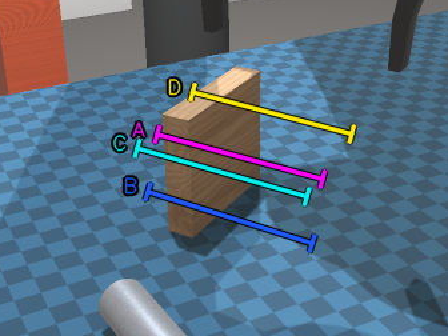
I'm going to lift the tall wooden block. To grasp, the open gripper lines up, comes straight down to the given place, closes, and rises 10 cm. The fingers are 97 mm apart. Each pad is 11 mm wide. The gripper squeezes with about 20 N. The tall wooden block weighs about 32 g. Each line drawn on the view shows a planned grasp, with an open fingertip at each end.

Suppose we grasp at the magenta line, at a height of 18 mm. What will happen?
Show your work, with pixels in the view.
Open fingertips: (157, 134) and (322, 179)
Way in: clear.
The fingers overlap it by 42 mm from their tips.
Width at the pads: 13 mm
Once gripped, the pads press on it head-on.
Weight: about 32 g
Center of mass: (215, 148), 18 mm horizontally from the middle of where it's gripped
The pads can hold that.
Answer: It's held firmly, and lifts cleanly.
